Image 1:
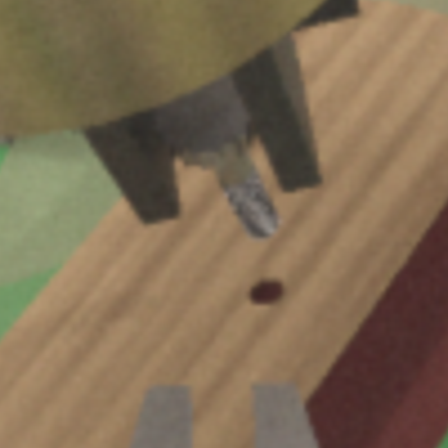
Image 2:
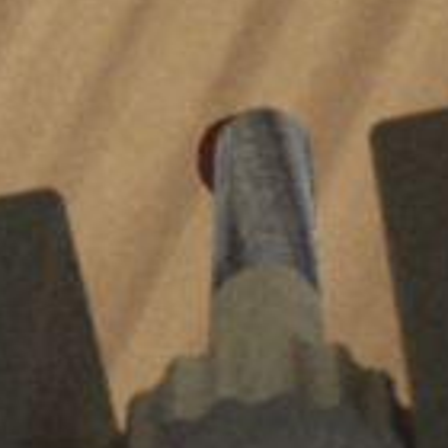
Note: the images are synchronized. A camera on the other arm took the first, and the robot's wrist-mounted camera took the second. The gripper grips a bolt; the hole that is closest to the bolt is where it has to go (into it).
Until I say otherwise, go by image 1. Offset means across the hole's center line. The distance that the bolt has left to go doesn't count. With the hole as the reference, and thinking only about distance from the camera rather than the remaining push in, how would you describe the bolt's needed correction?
Closer to the camera
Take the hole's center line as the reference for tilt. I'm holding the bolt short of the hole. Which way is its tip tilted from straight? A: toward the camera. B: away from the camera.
B
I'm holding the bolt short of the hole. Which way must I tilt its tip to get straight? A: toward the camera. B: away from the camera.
A
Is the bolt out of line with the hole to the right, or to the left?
right
